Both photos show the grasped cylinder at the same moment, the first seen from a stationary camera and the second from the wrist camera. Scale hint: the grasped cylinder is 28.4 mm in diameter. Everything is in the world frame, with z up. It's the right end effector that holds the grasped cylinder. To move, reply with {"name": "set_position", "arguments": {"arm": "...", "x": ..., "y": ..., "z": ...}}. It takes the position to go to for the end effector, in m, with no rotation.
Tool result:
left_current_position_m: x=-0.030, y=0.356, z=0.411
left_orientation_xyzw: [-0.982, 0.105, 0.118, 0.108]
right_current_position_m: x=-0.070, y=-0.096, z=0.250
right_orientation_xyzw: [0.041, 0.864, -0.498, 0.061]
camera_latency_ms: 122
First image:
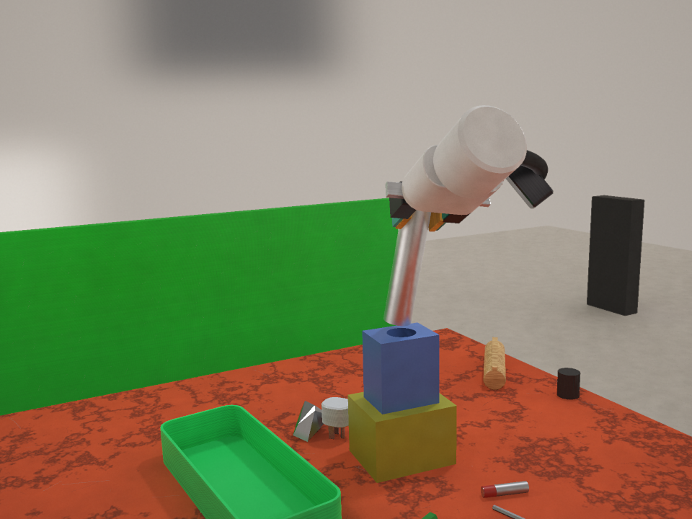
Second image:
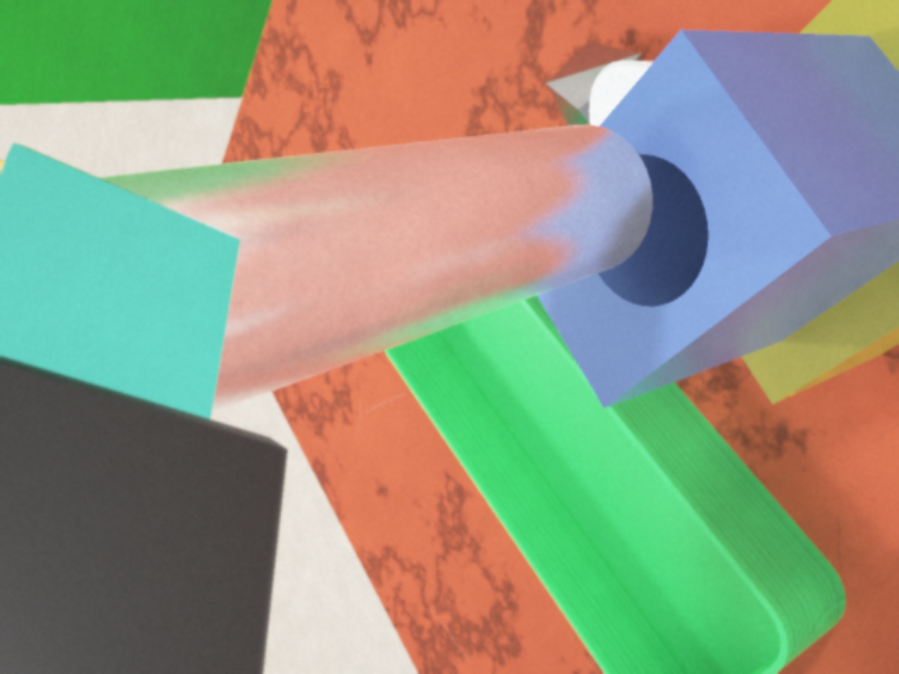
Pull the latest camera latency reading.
122 ms
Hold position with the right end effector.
{"name": "set_position", "arguments": {"arm": "right", "x": -0.070, "y": -0.096, "z": 0.250}}
